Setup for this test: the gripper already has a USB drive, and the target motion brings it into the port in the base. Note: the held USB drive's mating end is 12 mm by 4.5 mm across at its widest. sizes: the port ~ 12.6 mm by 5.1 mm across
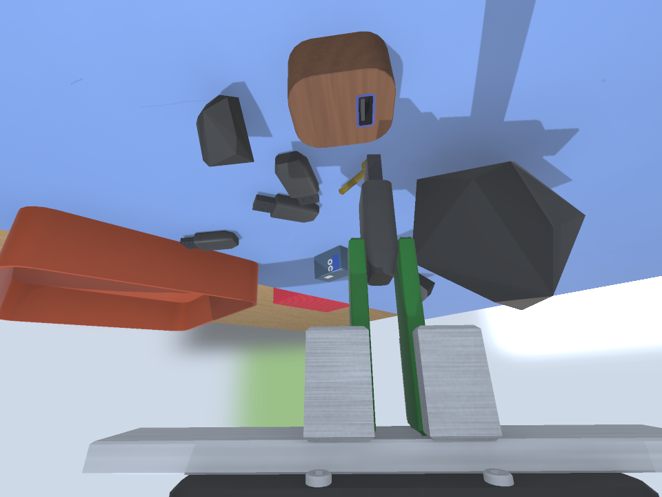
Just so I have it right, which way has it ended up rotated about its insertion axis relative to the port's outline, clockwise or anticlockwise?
Clockwise
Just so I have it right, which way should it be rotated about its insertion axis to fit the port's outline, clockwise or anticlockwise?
Anticlockwise
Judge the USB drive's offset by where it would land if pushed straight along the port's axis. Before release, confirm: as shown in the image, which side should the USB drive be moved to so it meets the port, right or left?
Right
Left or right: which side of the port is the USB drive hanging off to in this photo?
left
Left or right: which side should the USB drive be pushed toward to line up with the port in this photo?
right
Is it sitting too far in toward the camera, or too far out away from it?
Too far out away from it
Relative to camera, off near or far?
Far
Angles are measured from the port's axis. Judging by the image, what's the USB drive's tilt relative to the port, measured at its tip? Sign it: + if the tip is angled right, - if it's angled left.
3°
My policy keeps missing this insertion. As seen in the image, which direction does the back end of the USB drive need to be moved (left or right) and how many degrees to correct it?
Right, 3 degrees
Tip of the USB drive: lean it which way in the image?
Left
